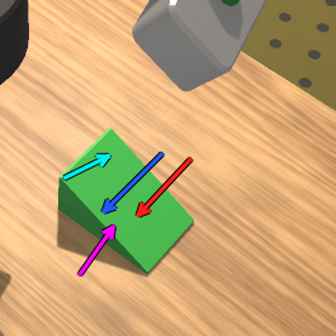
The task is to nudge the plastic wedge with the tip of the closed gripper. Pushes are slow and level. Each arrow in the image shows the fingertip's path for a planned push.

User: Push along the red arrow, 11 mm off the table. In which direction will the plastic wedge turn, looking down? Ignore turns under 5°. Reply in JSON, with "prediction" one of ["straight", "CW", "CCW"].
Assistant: {"prediction": "CW"}
